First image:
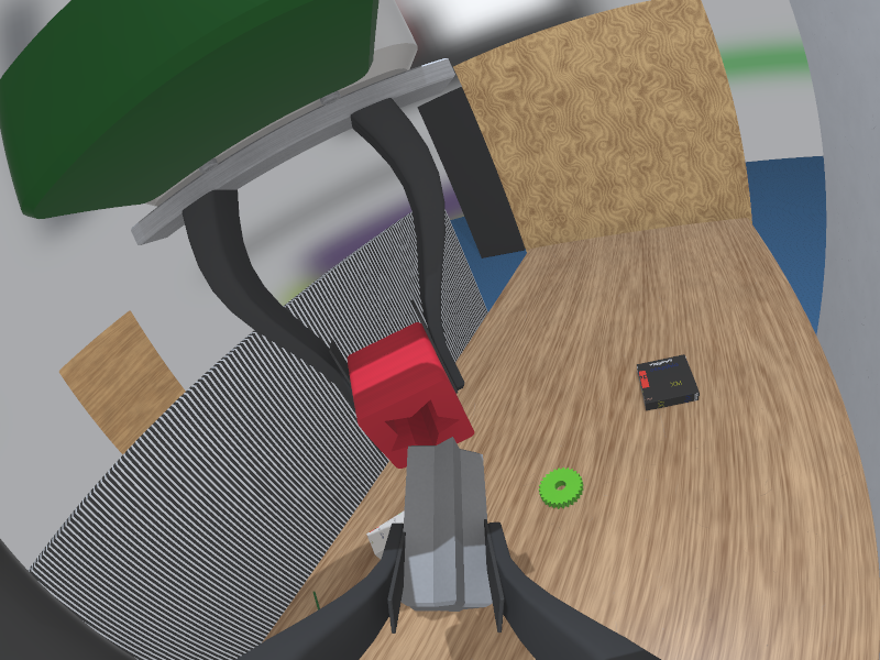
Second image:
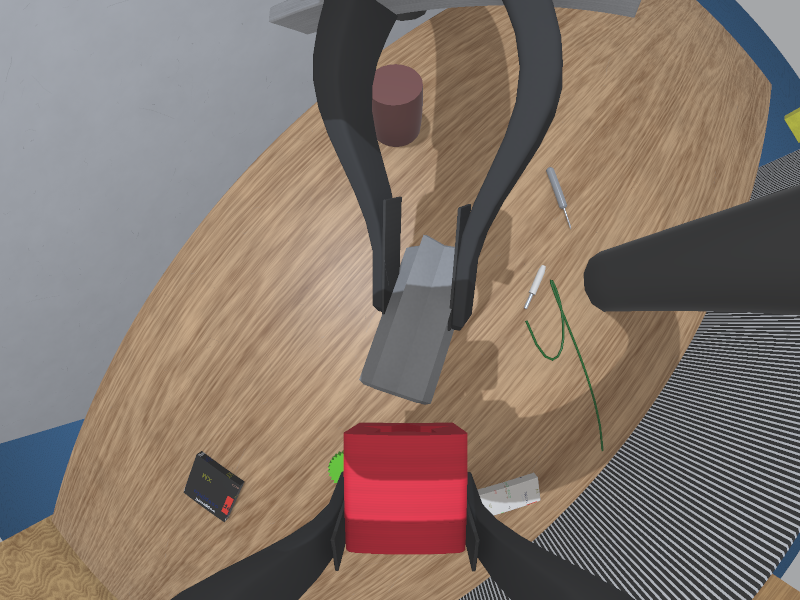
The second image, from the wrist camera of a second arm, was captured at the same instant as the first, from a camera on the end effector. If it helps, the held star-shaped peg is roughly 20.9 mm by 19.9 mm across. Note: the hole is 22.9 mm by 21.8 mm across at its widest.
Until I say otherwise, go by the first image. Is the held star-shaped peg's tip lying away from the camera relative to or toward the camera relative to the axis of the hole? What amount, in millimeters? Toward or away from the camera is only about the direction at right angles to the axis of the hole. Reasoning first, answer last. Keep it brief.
The first image: leading end at (443, 454), hole at (420, 429)
The second image: leading end at (394, 395), hole at (405, 428)
Let g be the gap along the axis, d the offset away from the first image's camera, and s the offset to the right in the first image
s ≈ 3.7 mm
In the first image it looks 8.7 mm out along the axis: 0.78 g + 0.63 d - 0.01 s = 8.7
In the second image it looks 8.8 mm out along the axis: 0.99 g + 0.11 d + 0.02 s = 8.8
Solving: g = 8.4 mm, d = 3.4 mm
So: Away, 3.4 mm

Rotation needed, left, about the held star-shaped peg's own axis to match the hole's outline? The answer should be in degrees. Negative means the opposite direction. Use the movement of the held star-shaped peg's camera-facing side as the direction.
-4

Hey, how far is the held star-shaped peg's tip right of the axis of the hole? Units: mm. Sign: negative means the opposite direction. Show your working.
Leading end at (443, 454), hole at (420, 429)
Gap along the axis ≈ 8.4 mm
Pushed straight in, it lands at (434, 432)
Its miss has a component of 12.6 px right
Scale that way ≈ 3.43 px/mm
Offset = 12.6 / 3.43 = 3.7 mm
So: 3.7

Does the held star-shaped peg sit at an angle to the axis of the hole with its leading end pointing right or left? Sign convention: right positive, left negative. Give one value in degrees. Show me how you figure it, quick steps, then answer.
Leading end at (443, 454)
30 mm back along its center line: (443, 558)
If it were straight, that would be at (481, 548)
The difference has a component of 38.8 px left
At about 4.2 px/mm, that's 38.8 / 4.2 = 9.2 mm
Its rear end leans asin(9.2 / 30) = 18° that way, so its leading end points right
So: 18

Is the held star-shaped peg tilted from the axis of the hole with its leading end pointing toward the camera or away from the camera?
Toward

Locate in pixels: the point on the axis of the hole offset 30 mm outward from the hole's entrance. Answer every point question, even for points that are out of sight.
(453, 519)

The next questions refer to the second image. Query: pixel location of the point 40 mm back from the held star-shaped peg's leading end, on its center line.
(438, 261)

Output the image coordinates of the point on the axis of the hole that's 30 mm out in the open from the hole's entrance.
(406, 312)

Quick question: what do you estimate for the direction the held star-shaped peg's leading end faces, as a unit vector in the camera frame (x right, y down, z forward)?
[-0.31, 0.91, -0.26]

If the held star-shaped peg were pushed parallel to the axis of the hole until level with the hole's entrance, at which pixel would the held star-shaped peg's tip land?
(394, 426)
